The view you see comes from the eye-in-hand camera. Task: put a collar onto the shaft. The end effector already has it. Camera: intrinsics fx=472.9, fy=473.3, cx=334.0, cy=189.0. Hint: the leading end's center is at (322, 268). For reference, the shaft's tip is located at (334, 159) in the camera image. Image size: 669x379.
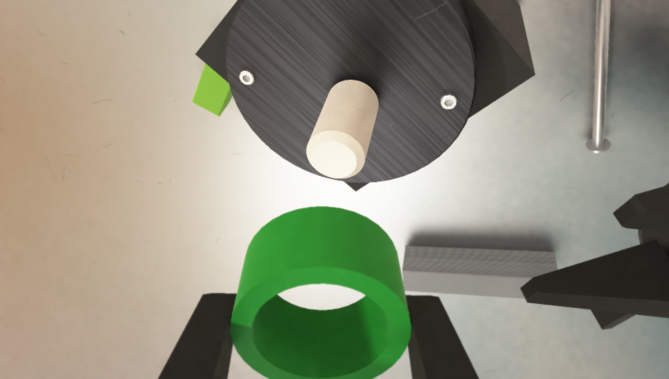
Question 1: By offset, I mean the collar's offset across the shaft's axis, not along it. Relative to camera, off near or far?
Near
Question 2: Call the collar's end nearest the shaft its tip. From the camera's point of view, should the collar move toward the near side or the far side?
Toward the far side.
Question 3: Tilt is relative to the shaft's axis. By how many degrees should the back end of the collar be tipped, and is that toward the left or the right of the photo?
10°, toward the left.
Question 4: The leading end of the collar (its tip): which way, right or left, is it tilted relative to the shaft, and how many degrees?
Left, 10°
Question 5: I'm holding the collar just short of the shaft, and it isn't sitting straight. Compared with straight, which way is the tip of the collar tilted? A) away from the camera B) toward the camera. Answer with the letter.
A
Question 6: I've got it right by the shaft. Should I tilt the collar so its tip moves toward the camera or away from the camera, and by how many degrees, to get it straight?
Tip toward the camera, 12°
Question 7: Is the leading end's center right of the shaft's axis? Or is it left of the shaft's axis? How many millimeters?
5 mm right
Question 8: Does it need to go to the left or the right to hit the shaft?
left
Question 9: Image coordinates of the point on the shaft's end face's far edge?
(329, 176)
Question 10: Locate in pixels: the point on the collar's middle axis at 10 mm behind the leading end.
(321, 302)
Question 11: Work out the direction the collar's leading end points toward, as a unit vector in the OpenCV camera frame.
[-0.01, -0.54, 0.84]
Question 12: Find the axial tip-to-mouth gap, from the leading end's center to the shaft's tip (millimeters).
38
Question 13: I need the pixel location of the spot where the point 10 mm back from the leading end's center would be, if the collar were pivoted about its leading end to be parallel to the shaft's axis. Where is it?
(311, 306)
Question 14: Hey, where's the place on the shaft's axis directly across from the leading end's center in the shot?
(299, 264)
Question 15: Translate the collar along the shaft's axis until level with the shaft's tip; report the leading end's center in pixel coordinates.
(352, 162)
